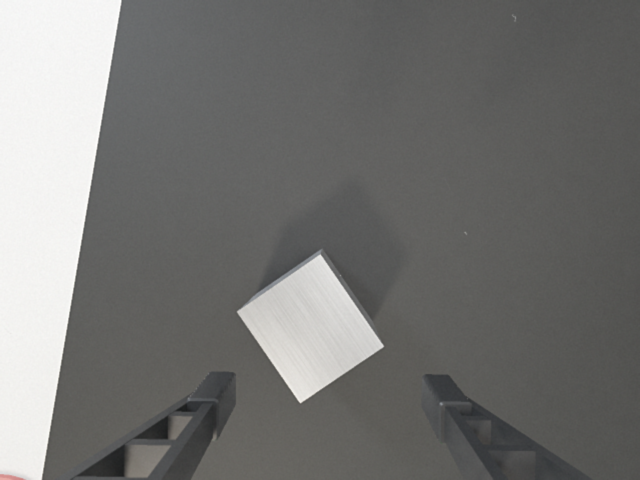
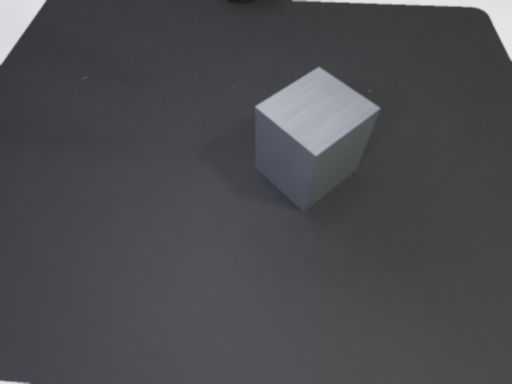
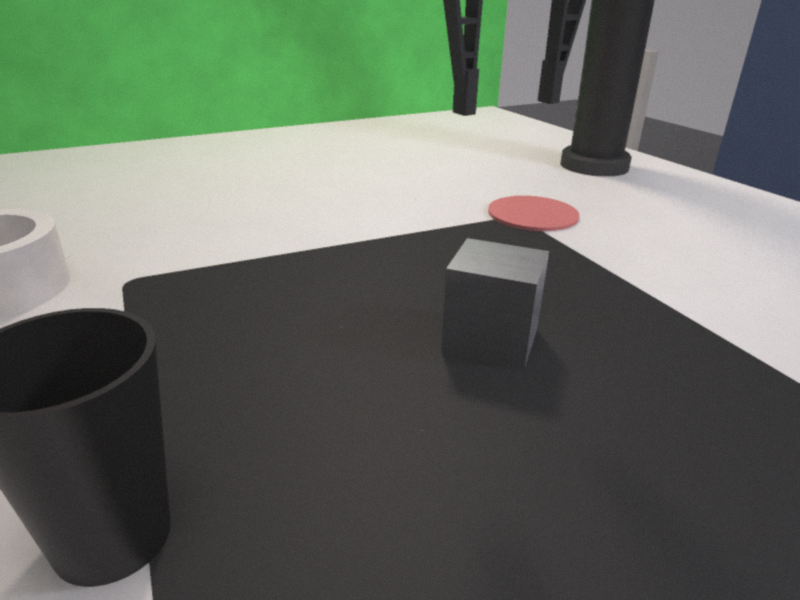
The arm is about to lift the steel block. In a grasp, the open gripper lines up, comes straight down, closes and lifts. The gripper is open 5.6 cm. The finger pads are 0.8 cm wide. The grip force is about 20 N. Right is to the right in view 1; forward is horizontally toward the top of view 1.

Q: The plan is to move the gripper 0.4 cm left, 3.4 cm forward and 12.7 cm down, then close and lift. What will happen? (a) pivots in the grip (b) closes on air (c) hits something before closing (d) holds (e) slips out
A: e
